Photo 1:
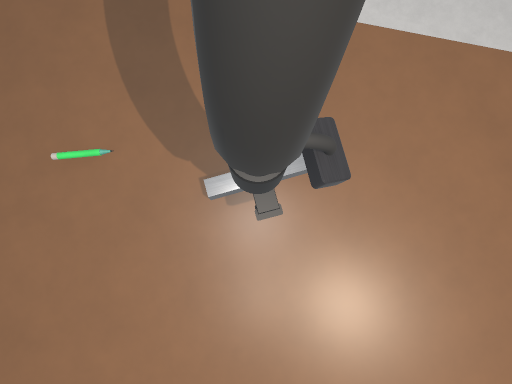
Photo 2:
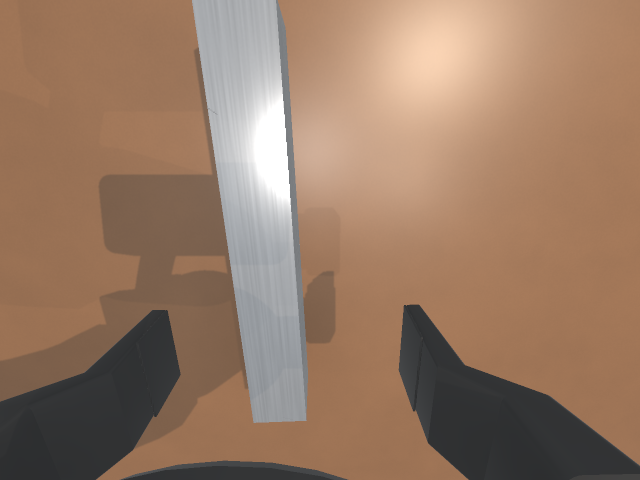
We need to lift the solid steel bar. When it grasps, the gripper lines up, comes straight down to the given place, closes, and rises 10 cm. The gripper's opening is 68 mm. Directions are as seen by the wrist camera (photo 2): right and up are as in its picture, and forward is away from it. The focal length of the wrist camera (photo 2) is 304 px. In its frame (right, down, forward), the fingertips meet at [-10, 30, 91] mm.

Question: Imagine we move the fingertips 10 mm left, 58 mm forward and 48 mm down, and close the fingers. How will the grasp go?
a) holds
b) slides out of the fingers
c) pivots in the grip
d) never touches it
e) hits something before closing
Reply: c

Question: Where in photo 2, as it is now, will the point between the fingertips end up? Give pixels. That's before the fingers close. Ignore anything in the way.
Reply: [280, 399]

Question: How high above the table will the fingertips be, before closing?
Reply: 21 mm

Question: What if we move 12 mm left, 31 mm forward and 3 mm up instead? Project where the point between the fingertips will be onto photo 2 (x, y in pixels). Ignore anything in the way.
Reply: [265, 307]

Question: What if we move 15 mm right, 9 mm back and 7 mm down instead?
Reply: [339, 379]

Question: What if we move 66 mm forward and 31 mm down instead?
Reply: [301, 358]

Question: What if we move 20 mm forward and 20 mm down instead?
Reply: [292, 377]

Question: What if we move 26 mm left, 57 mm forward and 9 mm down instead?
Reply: [246, 320]

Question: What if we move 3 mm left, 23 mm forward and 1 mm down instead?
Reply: [285, 322]
